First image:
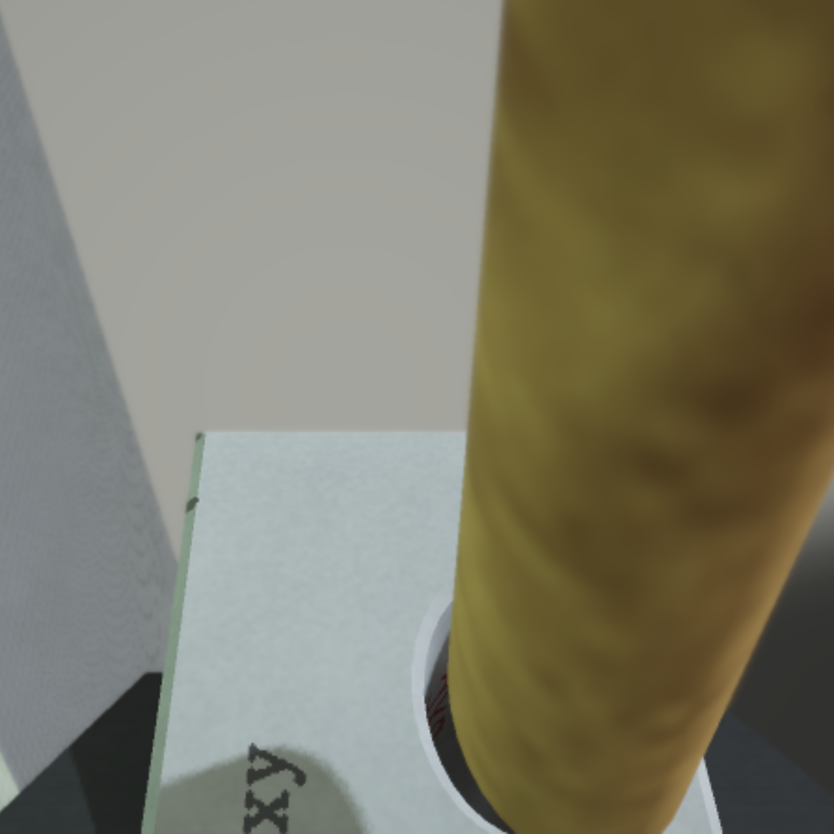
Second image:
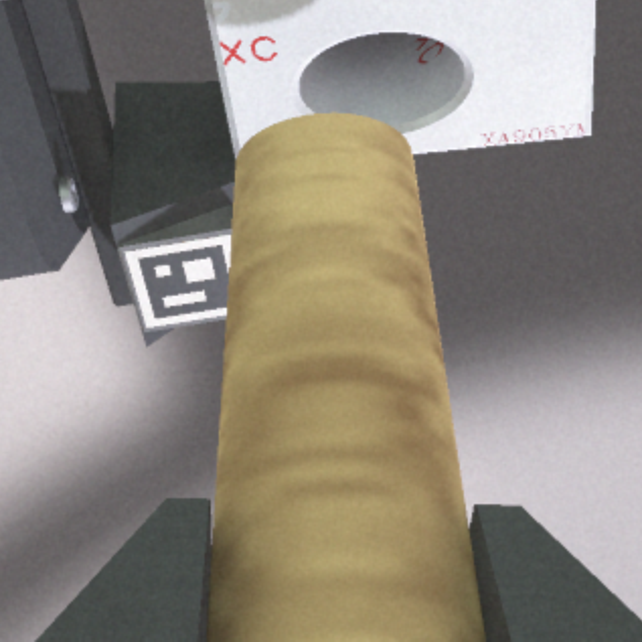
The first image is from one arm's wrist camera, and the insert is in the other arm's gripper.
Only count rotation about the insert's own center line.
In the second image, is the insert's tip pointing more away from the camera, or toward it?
away
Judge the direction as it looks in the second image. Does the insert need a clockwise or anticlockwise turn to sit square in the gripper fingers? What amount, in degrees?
6° clockwise
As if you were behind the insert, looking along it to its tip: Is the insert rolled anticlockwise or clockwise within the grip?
anticlockwise
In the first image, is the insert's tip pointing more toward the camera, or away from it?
away
